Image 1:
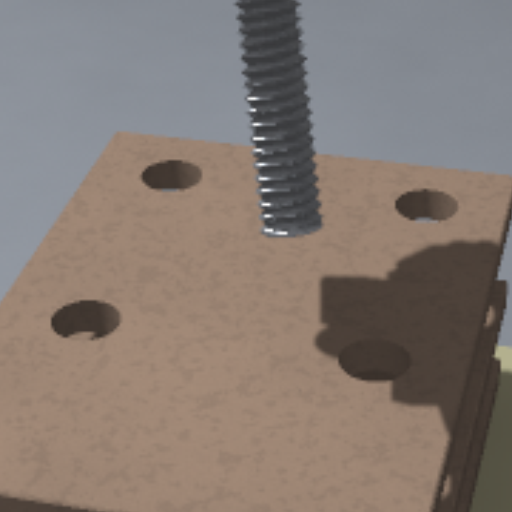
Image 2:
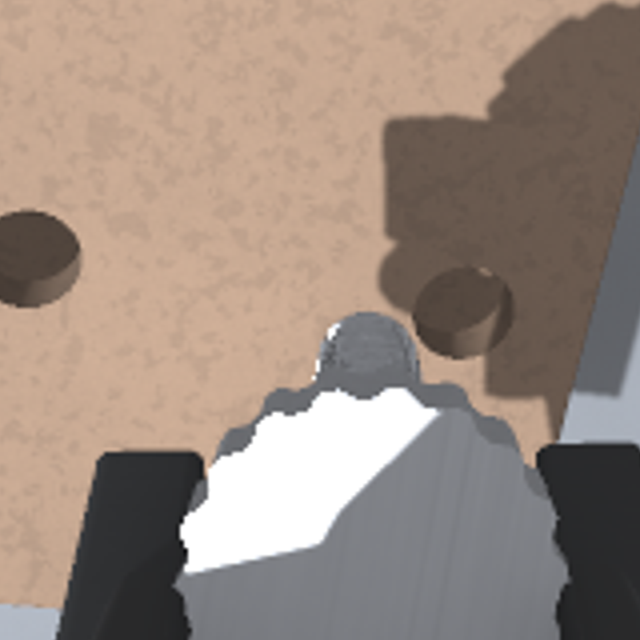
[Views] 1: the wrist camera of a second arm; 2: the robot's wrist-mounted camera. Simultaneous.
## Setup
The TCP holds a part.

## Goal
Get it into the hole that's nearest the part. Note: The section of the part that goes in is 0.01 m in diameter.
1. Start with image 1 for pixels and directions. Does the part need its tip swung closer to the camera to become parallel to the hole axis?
No
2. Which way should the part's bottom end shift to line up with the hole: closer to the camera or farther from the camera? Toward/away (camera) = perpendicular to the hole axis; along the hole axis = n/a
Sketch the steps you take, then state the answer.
Image 1: tip at [292, 230], hole at [374, 360]
Image 2: tip at [367, 359], hole at [463, 313]
Let g be the gap along the axis, d the offset away from image 1's camera, and s the offset to the right in image 1
s ≈ -13.1 mm
In image 1 it looks 19.3 mm out along the axis: 0.81 g + 0.59 d + 0.02 s = 19.3
In image 2 it looks 1.0 mm out along the axis: 0.5 g - 0.82 d + 0.27 s = 1.0
Solving: g = 19.5 mm, d = 6.4 mm
=> Closer
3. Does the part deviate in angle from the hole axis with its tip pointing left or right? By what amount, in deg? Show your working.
Tip at [292, 230]
30 mm back along its center line: [270, 31]
If it were straight, that would be at [291, 48]
The difference has a component of 23.3 px left
At about 6.91 px/mm, that's 23.3 / 6.91 = 3.4 mm
Its back end leans asin(3.4 / 30) = 7° that way, so its tip points right
=> 7 deg right
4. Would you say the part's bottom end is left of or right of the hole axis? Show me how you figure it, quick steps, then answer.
Tip at [292, 230], hole at [374, 360]
Gap along the axis ≈ 19.6 mm
Pushed straight in, it lands at [292, 335]
Its miss has a component of 82.6 px left
Scale that way ≈ 6.31 px/mm
Offset = 82.6 / 6.31 = 13.1 mm
=> Left
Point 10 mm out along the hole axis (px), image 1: [376, 307]
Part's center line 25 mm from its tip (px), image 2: [368, 420]
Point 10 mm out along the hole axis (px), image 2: [480, 359]
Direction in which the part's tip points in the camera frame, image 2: [0.00, 0.00, 1.00]
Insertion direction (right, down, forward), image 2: [-0.12, -0.31, 0.94]
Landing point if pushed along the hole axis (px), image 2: [345, 269]
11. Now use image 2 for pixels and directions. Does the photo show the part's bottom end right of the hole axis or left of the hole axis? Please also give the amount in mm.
11.0 mm left
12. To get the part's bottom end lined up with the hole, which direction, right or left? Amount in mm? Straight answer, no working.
11.0 mm right
